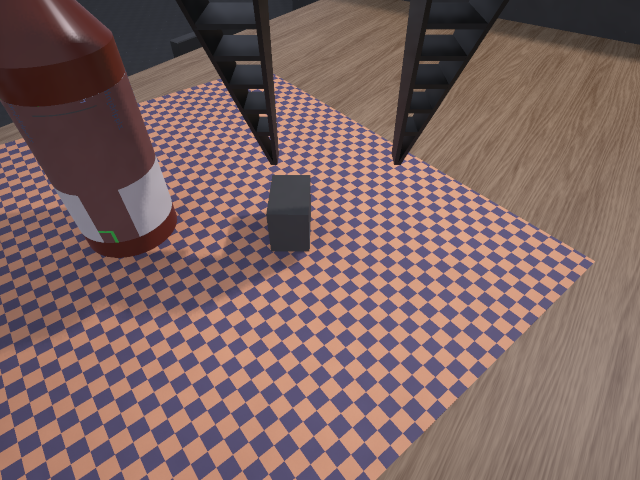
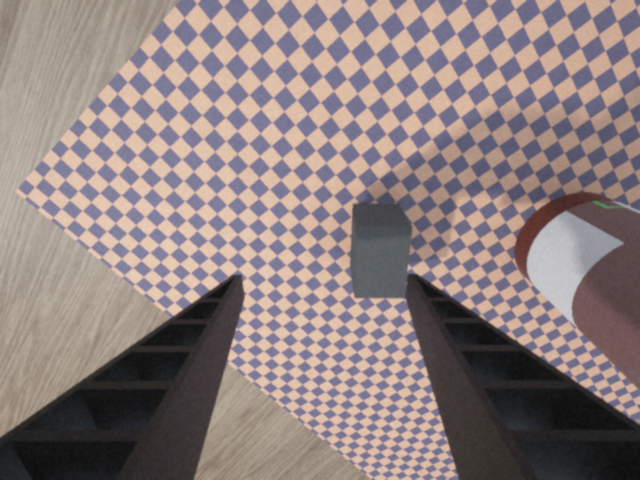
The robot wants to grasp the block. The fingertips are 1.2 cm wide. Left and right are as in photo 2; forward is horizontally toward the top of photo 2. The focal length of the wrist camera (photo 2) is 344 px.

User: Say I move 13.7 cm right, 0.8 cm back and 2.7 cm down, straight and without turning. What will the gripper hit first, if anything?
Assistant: The bottle

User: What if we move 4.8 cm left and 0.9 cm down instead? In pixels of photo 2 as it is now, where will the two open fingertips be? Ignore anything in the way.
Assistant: [140, 274] and [293, 273]

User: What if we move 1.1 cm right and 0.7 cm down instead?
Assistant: [272, 277] and [428, 276]

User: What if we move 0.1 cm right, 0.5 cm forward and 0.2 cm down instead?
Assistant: [244, 273] and [408, 272]

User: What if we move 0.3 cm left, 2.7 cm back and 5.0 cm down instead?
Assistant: [260, 278] and [377, 277]

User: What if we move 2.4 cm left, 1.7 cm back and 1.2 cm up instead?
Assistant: [182, 337] and [348, 337]

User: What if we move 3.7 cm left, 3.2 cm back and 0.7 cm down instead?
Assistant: [176, 334] and [317, 333]

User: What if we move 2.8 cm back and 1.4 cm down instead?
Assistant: [253, 319] and [392, 318]
